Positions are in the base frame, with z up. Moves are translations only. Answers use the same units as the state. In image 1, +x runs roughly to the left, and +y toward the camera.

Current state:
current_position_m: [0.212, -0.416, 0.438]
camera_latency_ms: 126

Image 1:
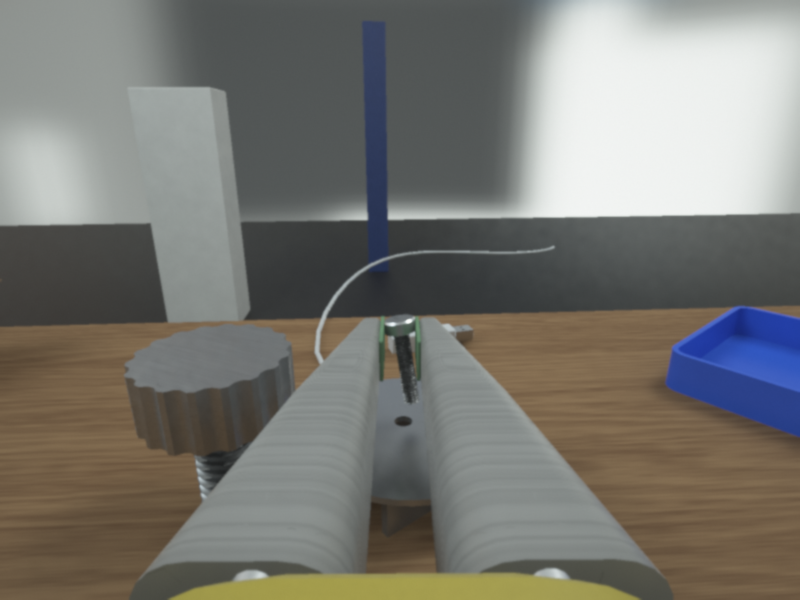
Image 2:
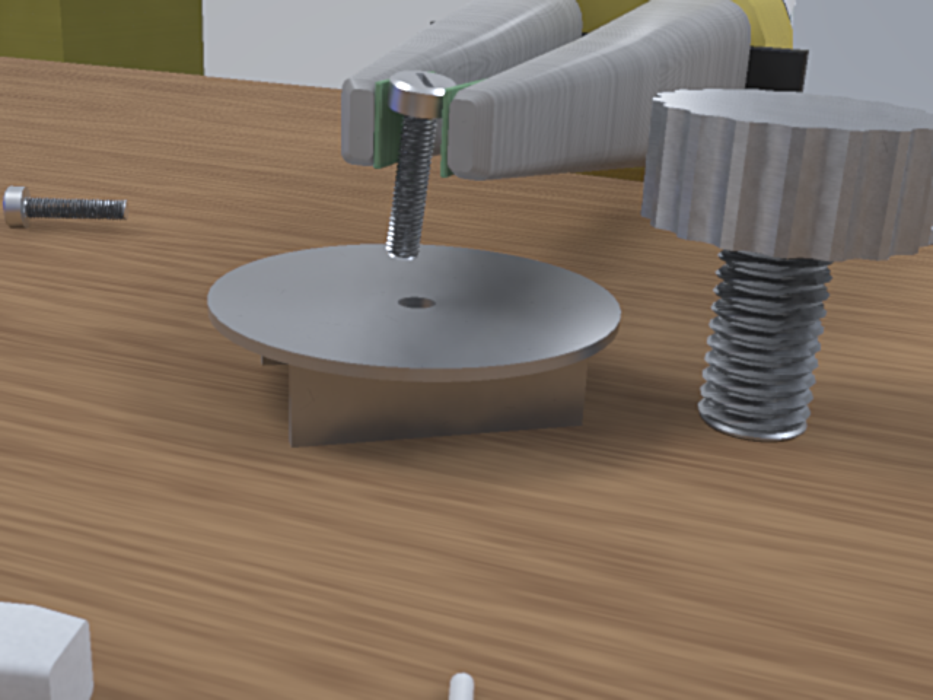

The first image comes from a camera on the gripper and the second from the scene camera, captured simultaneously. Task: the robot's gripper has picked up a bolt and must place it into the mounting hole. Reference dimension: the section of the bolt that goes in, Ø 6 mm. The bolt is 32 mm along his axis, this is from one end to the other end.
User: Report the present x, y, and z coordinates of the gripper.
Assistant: [0.212, -0.416, 0.438]
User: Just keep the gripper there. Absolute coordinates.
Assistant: [0.212, -0.416, 0.438]
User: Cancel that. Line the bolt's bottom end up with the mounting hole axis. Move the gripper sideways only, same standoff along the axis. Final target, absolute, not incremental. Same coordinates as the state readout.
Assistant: [0.215, -0.416, 0.438]
